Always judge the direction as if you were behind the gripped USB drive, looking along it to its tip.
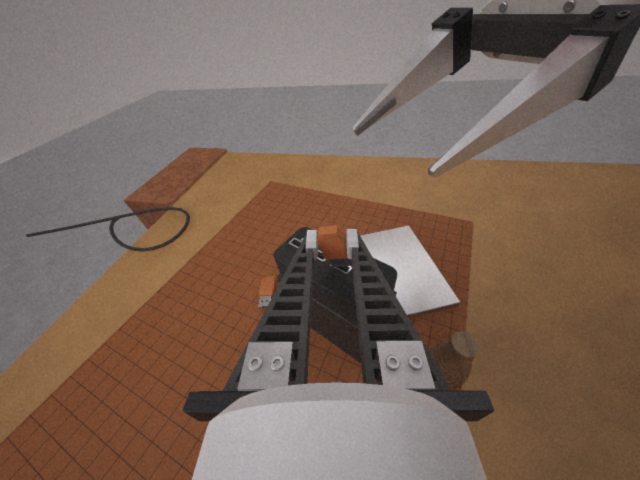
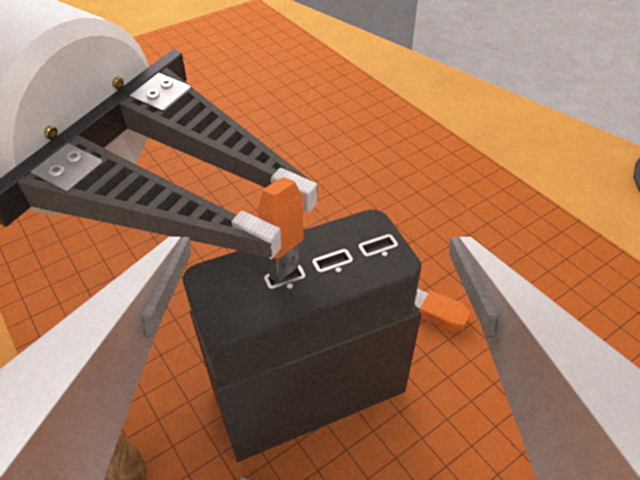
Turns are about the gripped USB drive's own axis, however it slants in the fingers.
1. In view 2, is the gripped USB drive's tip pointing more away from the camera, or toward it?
away
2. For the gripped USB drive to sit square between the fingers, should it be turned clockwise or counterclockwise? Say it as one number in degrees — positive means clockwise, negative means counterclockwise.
-5
